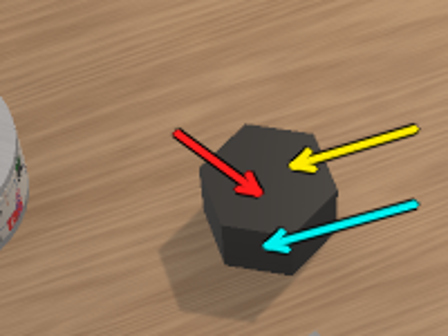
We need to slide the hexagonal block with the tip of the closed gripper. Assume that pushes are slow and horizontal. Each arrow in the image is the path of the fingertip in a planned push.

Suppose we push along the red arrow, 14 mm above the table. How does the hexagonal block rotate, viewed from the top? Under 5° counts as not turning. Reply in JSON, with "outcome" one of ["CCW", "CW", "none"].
{"outcome": "none"}
